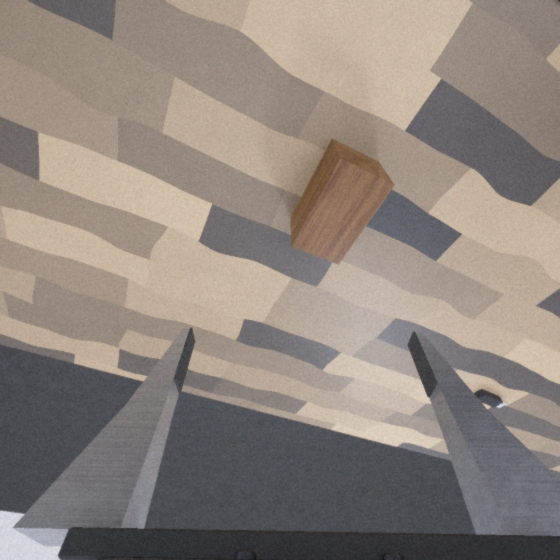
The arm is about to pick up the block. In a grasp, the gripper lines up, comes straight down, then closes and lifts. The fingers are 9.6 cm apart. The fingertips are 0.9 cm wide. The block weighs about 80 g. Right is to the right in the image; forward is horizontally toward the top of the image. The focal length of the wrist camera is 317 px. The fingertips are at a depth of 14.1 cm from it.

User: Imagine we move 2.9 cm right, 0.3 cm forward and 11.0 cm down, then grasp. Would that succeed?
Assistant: Yes

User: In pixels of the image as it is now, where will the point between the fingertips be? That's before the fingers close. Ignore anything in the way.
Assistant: (337, 214)

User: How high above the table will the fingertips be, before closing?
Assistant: 4.2 cm

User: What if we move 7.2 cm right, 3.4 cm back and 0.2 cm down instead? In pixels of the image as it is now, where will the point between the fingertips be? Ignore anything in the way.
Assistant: (438, 378)

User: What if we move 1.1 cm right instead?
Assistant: (326, 336)
